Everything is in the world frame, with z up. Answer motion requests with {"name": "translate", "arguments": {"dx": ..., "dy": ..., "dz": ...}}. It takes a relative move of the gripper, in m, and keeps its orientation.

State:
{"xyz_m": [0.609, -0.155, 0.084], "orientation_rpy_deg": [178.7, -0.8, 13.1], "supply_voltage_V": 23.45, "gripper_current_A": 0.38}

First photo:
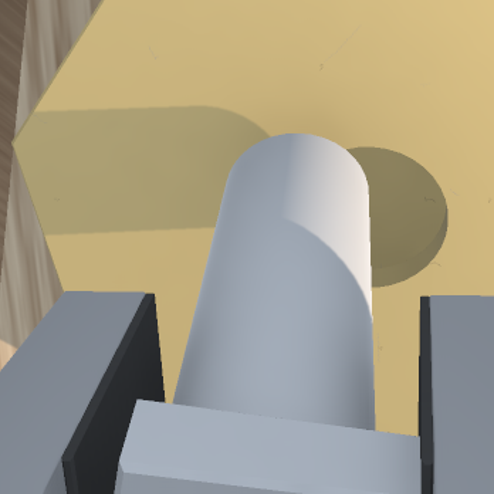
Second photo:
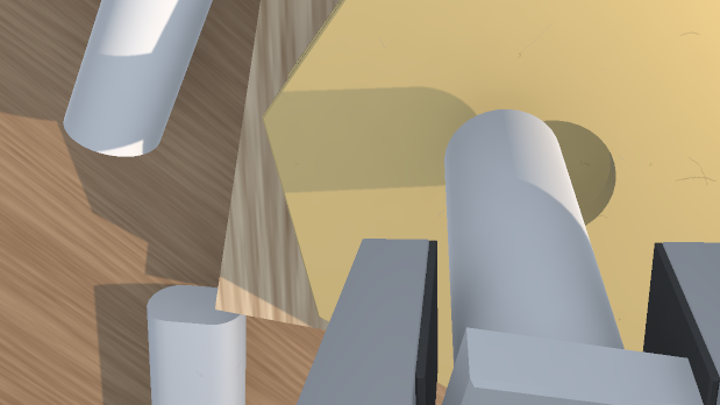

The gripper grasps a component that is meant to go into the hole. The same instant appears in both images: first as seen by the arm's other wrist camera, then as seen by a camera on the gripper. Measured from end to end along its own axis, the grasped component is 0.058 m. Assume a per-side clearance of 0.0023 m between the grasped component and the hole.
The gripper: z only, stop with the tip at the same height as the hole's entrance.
{"name": "translate", "arguments": {"dx": 0.000, "dy": 0.000, "dz": -0.008}}
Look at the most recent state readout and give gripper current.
0.38 A
